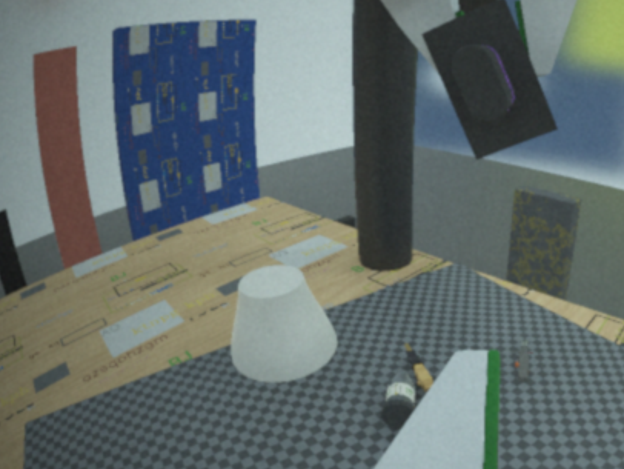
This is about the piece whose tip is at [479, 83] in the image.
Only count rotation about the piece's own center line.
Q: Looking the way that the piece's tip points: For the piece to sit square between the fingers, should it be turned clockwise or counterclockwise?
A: Counterclockwise
